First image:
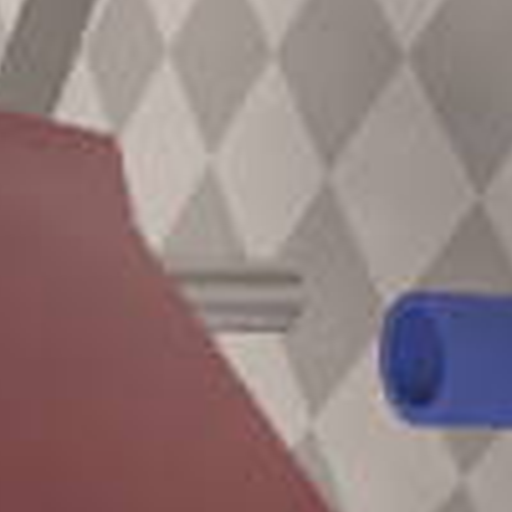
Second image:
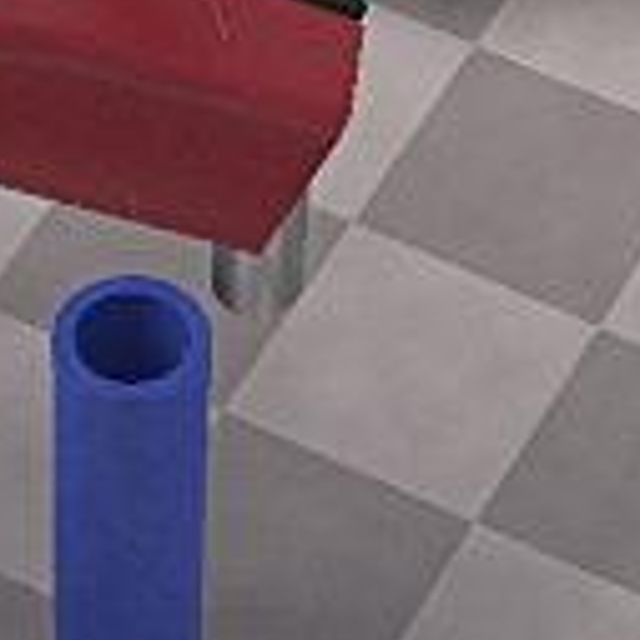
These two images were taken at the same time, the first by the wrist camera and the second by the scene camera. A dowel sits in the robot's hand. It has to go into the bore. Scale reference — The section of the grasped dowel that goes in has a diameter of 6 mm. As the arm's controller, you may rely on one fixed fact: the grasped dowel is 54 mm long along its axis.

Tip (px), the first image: [284, 296]
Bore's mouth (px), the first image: [416, 358]
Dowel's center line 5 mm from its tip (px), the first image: [230, 293]
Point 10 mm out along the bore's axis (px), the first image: [306, 354]
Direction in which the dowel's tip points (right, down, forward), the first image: [0.94, 0.10, 0.33]
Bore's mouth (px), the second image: [131, 337]
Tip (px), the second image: [256, 281]
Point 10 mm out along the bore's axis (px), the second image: [133, 242]
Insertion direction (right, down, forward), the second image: [0.00, 0.58, 0.82]
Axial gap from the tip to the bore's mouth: 7.9 mm
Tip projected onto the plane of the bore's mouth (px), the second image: [252, 355]
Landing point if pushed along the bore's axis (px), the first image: [367, 299]

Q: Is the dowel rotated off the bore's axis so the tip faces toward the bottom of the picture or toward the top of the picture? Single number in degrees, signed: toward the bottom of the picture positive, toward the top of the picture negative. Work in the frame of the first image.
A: 0

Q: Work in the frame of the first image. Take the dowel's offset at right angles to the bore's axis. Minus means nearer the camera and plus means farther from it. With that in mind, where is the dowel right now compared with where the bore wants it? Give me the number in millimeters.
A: +6.8 mm

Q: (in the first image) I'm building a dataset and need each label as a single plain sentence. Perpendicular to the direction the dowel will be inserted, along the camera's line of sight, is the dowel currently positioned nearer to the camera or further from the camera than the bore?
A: It is positioned further from the camera.

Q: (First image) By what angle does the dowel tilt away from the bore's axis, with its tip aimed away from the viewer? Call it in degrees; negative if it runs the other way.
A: 0
